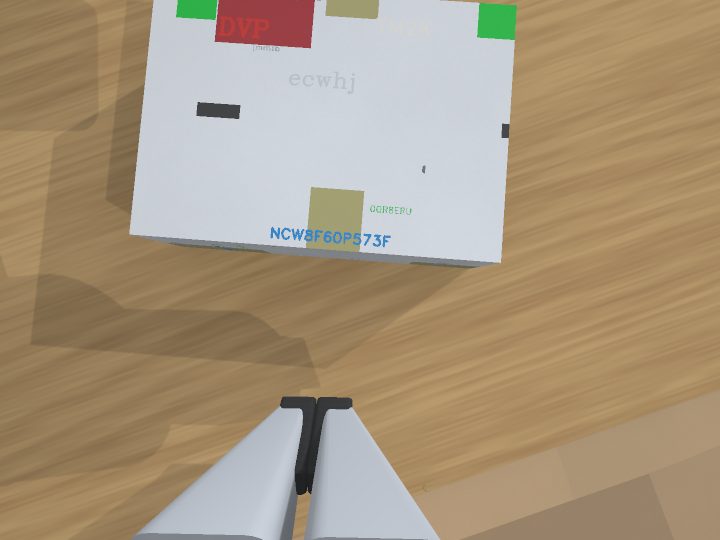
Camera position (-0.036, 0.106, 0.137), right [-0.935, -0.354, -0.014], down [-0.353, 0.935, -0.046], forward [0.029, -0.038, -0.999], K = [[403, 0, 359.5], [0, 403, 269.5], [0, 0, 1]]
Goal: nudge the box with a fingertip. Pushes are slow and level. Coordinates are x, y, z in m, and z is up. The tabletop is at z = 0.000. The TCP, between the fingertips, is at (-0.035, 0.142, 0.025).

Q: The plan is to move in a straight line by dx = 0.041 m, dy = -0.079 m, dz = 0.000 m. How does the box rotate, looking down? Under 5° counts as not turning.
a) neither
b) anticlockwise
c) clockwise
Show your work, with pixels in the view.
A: The push goes from (317, 407) to (283, 94).
In the view, it goes mostly up.
The center of mass is at (329, 140). Projected to the push's height, it's at (326, 128).
The push's line passes left of the center of mass.
Pushing up, left of the center of mass, turns it clockwise.
Answer: c
